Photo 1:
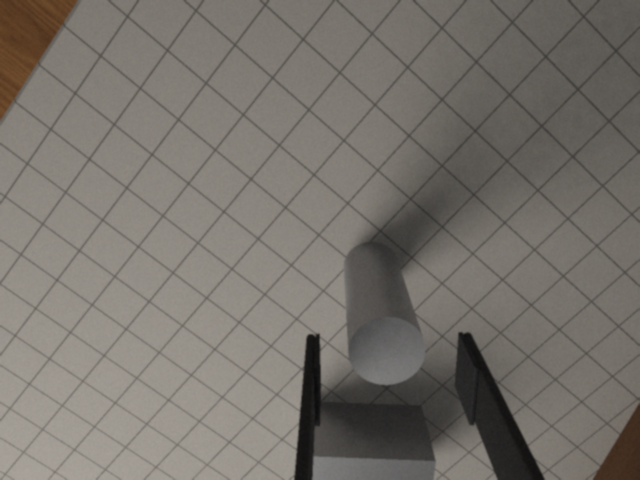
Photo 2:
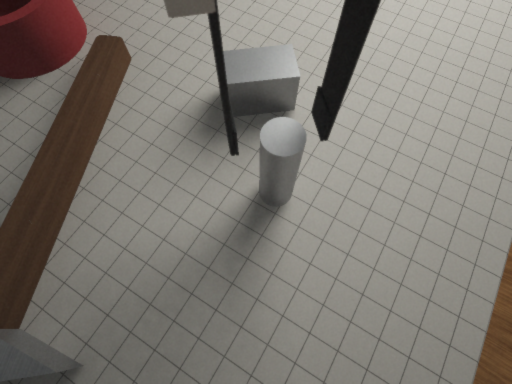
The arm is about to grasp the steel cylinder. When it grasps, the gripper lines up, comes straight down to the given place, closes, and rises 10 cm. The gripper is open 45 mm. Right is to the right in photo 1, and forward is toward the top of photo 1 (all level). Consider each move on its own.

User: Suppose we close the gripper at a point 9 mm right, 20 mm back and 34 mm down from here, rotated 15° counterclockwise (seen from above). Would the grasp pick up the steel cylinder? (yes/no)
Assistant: no

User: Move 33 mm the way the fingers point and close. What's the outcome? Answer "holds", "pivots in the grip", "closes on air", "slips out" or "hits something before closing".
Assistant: holds

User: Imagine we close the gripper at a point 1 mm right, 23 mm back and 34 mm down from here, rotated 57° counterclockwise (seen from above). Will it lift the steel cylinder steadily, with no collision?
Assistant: No

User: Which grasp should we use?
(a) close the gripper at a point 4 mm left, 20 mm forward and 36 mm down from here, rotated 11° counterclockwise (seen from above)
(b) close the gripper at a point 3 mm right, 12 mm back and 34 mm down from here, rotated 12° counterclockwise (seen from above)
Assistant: (a)

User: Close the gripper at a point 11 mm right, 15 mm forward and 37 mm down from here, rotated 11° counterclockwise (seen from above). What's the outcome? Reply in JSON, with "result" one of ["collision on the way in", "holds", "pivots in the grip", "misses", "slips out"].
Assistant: {"result": "collision on the way in"}

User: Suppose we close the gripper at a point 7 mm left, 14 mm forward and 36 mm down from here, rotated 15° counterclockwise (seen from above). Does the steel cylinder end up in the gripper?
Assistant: Yes

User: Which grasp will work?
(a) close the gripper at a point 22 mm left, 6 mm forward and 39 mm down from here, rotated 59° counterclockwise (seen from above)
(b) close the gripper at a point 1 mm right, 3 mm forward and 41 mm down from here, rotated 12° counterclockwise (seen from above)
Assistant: (b)
